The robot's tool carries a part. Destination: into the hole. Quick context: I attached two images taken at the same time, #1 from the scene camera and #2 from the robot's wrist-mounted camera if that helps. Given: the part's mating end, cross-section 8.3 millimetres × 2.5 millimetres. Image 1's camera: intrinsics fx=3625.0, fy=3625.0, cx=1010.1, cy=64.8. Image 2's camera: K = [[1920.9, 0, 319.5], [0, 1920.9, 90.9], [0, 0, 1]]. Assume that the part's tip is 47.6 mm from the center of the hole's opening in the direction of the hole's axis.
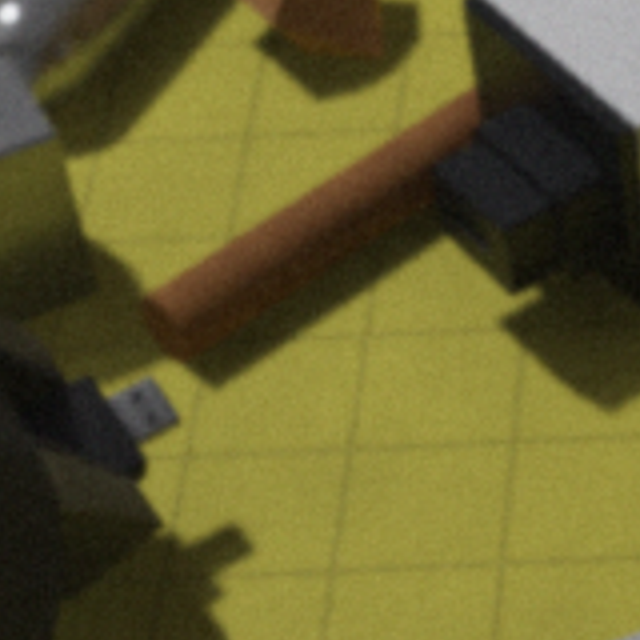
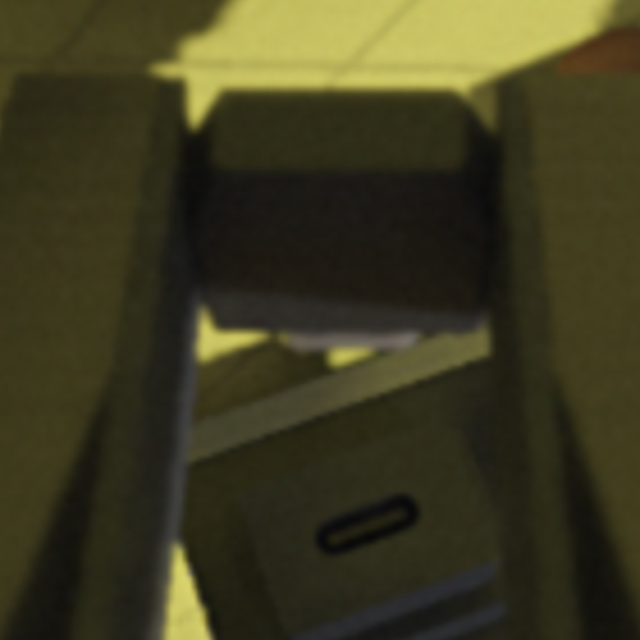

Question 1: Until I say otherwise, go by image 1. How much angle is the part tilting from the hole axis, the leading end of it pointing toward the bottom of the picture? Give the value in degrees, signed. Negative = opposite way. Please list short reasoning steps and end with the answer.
Leading end at (166, 400)
10 mm back along its center line: (98, 436)
If it were straight, that would be at (98, 436)
The difference has a component of 0.3 px toward the top of the picture
At about 7.73 px/mm, that's 0.3 / 7.73 = 0.0 mm
Its back end leans asin(0.0 / 10) = 0° that way
So: 0

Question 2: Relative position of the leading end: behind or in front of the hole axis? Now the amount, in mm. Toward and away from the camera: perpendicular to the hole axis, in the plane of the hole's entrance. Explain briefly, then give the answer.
Image 1: leading end at (166, 400), hole at (471, 231)
Image 2: leading end at (348, 330), hole at (367, 524)
Let g be the gap along the axis, d the offset away from image 1's camera, and s the offset downward in image 1
s ≈ 0.7 mm
In image 1 it looks 45.0 mm out along the axis: 0.94 g + 0.34 d = 45.0
In image 2 it looks 11.2 mm out along the axis: 0.22 g + 0.86 d + 0.46 s = 11.2
Solving: g = 47.7 mm, d = 0.4 mm
So: Behind, 0.4 mm

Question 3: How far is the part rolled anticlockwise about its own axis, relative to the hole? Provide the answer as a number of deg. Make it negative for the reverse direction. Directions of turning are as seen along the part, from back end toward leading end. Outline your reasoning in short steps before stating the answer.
Across its leading end, its midline runs from (150, 376) to (183, 423)
Matched to the hole, that would run from (151, 383) to (182, 417)
So it's rolled about 21° clockwise
So: -21
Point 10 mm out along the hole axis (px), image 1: (409, 264)
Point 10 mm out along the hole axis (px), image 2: (365, 495)
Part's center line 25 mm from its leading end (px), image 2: (340, 159)
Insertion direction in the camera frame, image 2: [0.04, 0.43, 0.90]
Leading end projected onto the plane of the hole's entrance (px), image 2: (361, 516)
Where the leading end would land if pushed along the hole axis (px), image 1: (473, 236)

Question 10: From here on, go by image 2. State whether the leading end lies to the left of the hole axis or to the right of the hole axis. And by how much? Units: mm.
Left, 0.5 mm
